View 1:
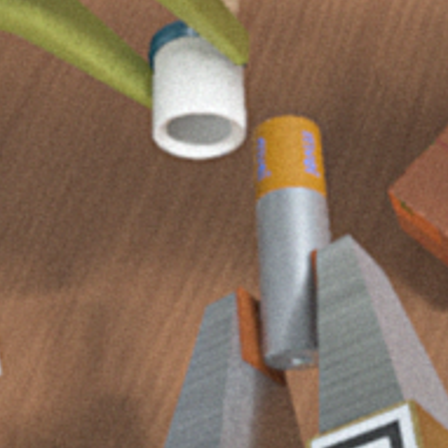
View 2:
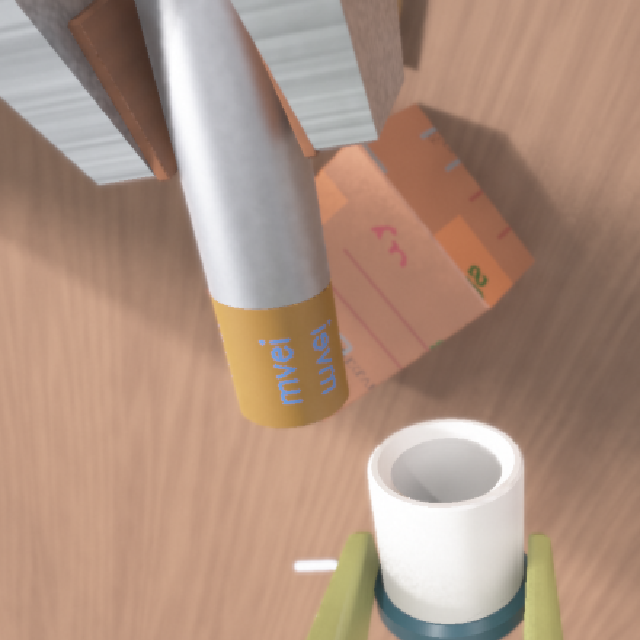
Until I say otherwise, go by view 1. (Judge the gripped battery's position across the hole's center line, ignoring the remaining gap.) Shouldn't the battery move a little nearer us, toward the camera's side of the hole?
No

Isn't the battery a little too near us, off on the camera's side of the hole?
Yes

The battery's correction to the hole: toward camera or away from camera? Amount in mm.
Away from camera, 9.2 mm.

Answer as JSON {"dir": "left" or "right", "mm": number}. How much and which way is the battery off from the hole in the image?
{"dir": "right", "mm": 18.9}

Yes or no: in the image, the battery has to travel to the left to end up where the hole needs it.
Yes

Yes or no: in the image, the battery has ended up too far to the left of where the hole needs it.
No
